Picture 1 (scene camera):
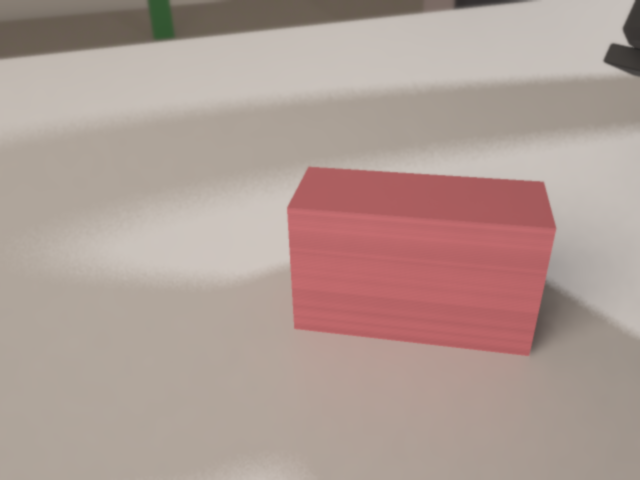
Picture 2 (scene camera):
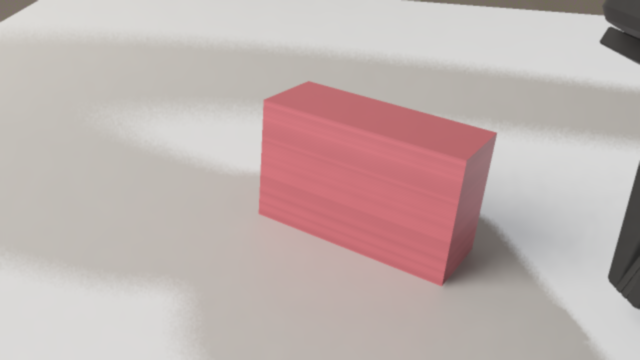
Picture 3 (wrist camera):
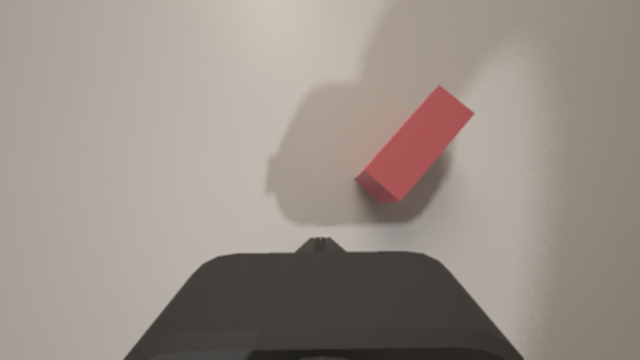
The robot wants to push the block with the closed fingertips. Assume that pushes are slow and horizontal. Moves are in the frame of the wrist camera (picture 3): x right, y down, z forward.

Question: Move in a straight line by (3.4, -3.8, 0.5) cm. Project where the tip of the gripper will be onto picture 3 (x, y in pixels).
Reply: (370, 183)

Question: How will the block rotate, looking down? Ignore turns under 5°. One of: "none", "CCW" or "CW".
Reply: none

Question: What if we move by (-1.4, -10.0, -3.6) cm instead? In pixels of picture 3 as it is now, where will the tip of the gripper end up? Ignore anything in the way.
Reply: (293, 62)

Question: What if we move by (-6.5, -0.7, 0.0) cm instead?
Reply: (221, 230)
